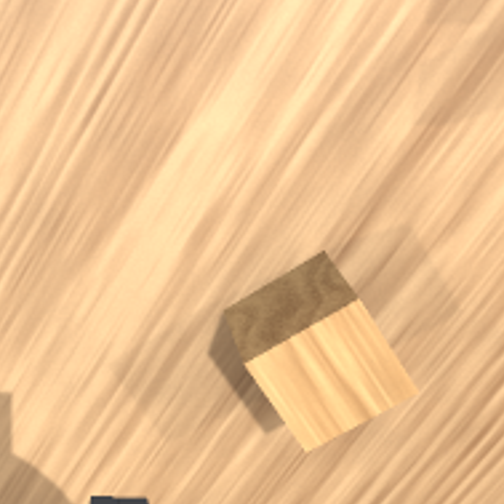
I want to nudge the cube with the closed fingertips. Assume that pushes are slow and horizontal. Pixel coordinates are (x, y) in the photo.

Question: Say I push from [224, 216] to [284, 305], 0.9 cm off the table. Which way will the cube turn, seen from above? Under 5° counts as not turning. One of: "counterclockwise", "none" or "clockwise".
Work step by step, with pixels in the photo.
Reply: In the photo, it goes mostly down.
The center of mass is at [315, 349]. Projected to the push's height, it's at [308, 336].
The push's line passes through the center of mass.
Pushing down, through the center of mass, slides it with almost no turn.
Answer: none
